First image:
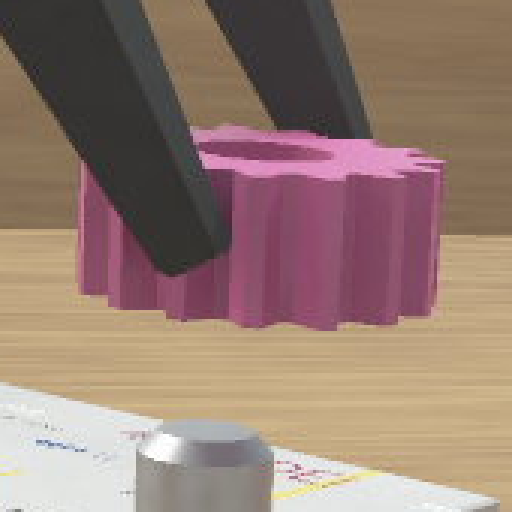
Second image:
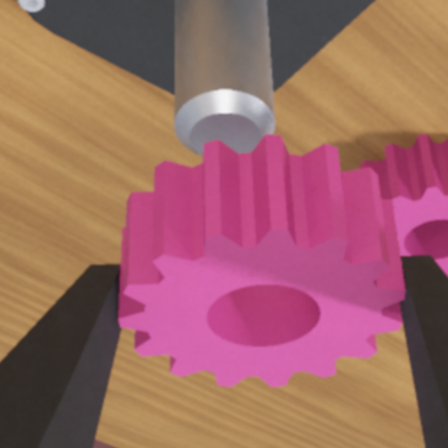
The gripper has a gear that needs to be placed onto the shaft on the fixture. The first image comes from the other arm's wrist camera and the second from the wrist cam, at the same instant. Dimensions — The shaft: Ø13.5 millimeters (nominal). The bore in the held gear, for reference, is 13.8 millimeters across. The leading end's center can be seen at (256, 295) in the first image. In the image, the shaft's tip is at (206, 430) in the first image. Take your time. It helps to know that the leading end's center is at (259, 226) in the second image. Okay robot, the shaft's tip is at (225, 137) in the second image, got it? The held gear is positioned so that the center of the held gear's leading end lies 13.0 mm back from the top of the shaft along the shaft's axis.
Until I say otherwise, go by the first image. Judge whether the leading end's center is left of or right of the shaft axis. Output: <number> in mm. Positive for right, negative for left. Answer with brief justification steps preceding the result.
Leading end at (256, 295), shaft at (206, 430)
Gap along the axis ≈ 13.0 mm
Pushed straight on, it lands at (250, 427)
Its miss has a component of 44.2 px right
Scale that way ≈ 10.31 px/mm
Offset = 44.2 / 10.31 = 4.3 mm
So: +4.3
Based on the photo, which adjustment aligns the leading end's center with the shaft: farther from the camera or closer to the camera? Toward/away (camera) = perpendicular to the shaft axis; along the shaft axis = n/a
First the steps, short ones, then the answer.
The first image: leading end at (256, 295), shaft at (206, 430)
The second image: leading end at (259, 226), shaft at (225, 137)
Let g be the gap along the axis, d the offset away from the first image's camera, and s the offset to the right in the first image
s ≈ 4.3 mm
In the first image it looks 13.2 mm out along the axis: 0.98 g + 0.22 d = 13.2
In the second image it looks 4.0 mm across the axis (right is positive): 0.9 d + 0.44 s = 4.0
Solving: g = 12.9 mm, d = 2.3 mm
So: Closer
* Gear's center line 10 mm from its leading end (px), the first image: (261, 190)
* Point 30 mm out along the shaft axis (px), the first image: (218, 115)
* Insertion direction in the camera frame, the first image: [-0.08, 0.94, 0.34]
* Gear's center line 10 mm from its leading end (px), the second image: (262, 291)
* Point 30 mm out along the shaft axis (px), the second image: (231, 328)
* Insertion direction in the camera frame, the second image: [-0.06, -0.81, 0.59]
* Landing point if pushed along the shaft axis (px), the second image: (254, 150)
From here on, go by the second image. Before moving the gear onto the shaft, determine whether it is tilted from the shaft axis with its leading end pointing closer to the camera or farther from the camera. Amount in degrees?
0°
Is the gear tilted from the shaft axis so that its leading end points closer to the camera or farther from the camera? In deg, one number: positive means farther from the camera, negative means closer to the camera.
0
